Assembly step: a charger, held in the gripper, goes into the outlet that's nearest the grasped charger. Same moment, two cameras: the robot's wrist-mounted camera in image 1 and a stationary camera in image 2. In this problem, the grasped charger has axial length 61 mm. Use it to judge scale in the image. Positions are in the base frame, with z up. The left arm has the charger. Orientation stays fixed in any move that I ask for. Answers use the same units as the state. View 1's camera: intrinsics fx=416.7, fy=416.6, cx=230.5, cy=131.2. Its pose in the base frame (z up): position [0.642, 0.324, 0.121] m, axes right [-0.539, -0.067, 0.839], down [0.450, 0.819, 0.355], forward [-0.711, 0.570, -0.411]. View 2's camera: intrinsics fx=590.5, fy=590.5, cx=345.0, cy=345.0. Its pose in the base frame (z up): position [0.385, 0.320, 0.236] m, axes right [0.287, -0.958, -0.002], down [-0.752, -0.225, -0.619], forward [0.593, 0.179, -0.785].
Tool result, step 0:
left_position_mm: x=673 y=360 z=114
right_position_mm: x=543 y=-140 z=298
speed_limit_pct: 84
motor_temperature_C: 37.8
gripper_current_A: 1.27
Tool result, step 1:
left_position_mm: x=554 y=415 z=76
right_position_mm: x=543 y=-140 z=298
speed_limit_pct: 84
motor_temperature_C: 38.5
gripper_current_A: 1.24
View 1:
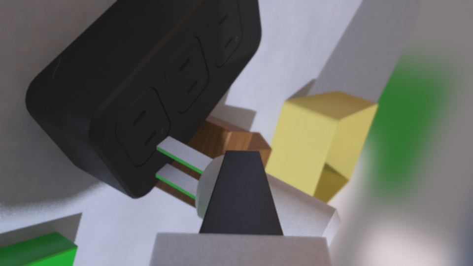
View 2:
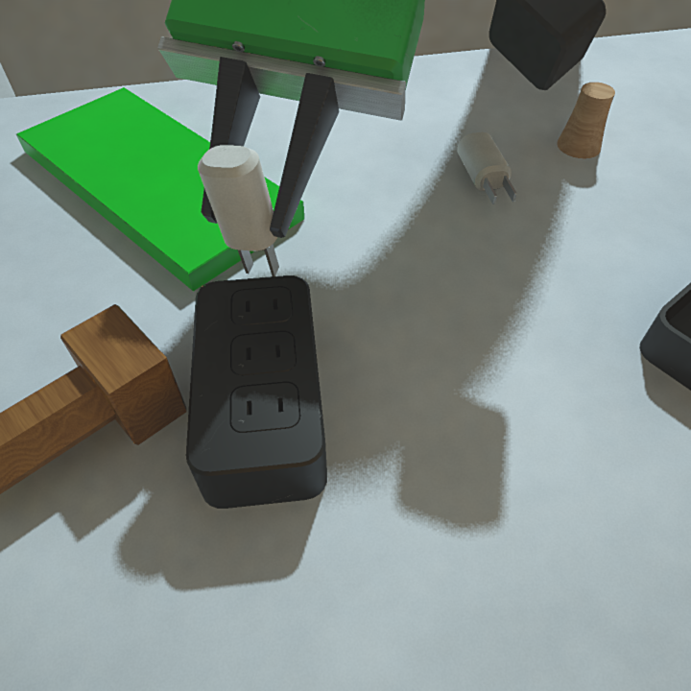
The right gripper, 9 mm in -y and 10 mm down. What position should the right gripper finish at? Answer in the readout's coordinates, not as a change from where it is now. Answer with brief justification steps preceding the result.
Now at x=543 y=-140 z=298
Move by x=0 y=-9 z=-10
x: 543 + 0 = 543
y: -140 - 9 = -149
z: 298 - 10 = 288
So: x=543 y=-149 z=288

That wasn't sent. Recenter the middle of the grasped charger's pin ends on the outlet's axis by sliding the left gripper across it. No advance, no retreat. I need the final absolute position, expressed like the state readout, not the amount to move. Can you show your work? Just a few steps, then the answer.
Now at x=554 y=415 z=76
Move by x=-8 y=-1 z=0
x: 554 - 8 = 546
y: 415 - 1 = 414
z: 76 + 0 = 76
So: x=546 y=414 z=76
